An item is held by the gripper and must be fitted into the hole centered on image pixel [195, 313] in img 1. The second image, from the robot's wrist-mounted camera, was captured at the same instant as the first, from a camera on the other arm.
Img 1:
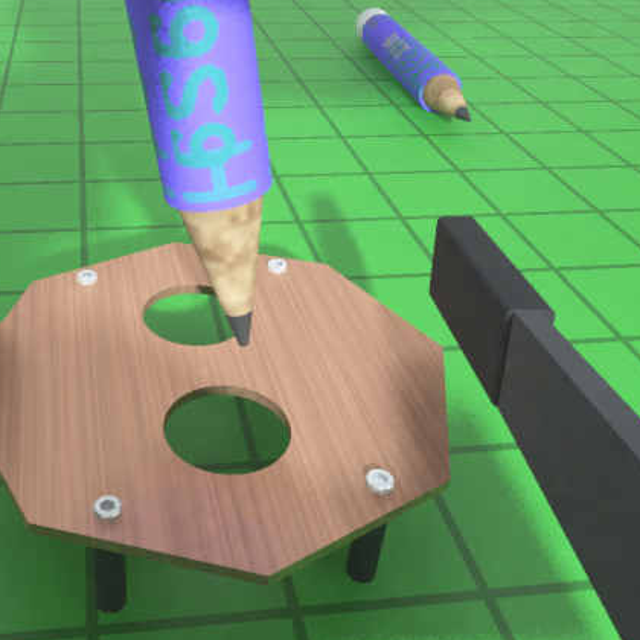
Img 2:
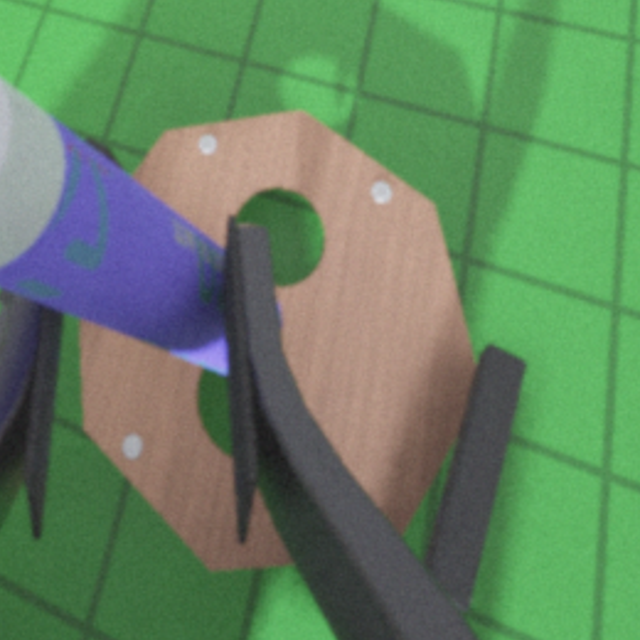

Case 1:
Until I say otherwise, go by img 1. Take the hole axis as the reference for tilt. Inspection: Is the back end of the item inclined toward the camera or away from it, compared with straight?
The back end is inclined 2° away from the camera.

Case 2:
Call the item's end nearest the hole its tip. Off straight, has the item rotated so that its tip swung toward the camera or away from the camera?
Toward the camera

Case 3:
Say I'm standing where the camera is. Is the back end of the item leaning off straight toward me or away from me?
Away

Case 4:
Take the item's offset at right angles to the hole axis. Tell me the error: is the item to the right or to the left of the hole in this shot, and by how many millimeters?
To the right, 9.4 millimeters

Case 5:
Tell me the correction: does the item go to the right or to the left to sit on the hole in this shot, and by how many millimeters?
To the left, 9.4 millimeters

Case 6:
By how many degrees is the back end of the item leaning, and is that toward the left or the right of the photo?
11°, toward the left.

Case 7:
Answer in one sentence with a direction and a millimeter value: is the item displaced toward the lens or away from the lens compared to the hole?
It is displaced 19.1 mm toward the lens.

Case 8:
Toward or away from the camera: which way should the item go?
Away from the camera

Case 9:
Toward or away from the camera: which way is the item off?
Toward the camera
